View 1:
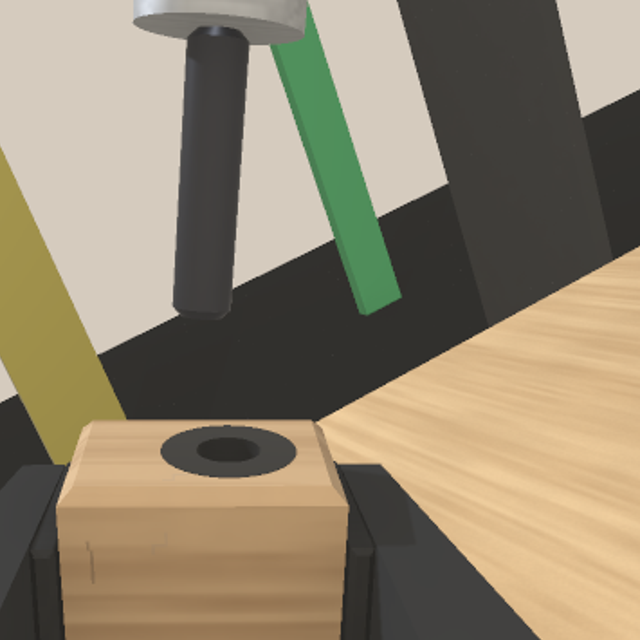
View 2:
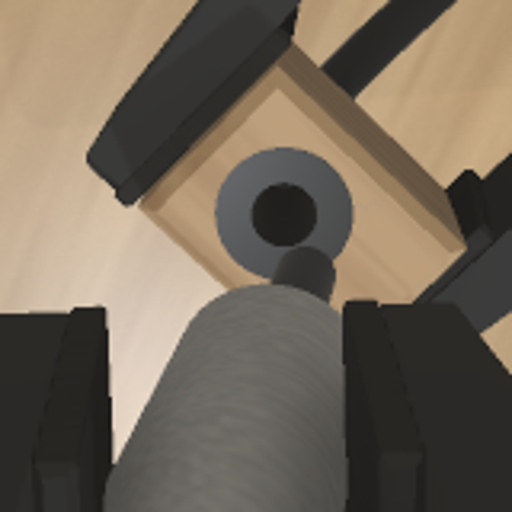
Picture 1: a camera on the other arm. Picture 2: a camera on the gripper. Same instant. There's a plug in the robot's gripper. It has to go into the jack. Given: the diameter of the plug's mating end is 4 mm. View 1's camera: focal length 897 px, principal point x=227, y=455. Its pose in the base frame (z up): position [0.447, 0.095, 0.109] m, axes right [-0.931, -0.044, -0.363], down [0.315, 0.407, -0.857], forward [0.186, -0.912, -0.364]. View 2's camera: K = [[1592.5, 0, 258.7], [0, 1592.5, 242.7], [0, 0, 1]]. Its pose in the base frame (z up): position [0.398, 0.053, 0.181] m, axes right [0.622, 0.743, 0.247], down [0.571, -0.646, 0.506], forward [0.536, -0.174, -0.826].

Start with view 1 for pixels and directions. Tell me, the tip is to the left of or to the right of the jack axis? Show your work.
Tip at x=201, y=316, jack at x=228, y=450
Gap along the axis ≈ 9.9 mm
Pushed straight in, it lands at x=201, y=451
Its miss has a component of 27.0 px to the left
Scale that way ≈ 13.69 px/mm
Offset = 27.0 / 13.69 = 2.0 mm
Answer: left
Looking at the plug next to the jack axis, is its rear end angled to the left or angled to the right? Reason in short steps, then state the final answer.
Tip at x=201, y=316
10 mm back along its center line: x=210, y=163
If it were straight, that would be at x=200, y=163
The difference has a component of 9.9 px to the right
At about 15.41 px/mm, that's 9.9 / 15.41 = 0.6 mm
Its rear end leans asin(0.6 / 10) = 3° that way, so its tip points to the left
Answer: right
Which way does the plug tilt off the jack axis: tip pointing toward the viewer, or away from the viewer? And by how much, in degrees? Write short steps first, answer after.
Tip at x=201, y=316
10 mm back along its center line: x=210, y=163
If it were straight, that would be at x=200, y=163
The difference has a component of 1.5 px away from the viewer
At about 1.37 px/mm, that's 1.5 / 1.37 = 1.1 mm
Its rear end leans asin(1.1 / 10) = 6° that way, so its tip points toward the viewer
Answer: toward, 6°
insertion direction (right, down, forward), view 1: [-0.01, 0.92, 0.39]
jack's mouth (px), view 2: x=284, y=215
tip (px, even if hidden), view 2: x=307, y=272
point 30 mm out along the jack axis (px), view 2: x=283, y=358
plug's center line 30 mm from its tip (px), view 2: x=237, y=470
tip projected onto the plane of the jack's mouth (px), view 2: x=305, y=232
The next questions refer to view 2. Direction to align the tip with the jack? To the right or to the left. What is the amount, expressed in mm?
left, 1.5 mm
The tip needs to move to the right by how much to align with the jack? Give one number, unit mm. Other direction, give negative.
-1.5
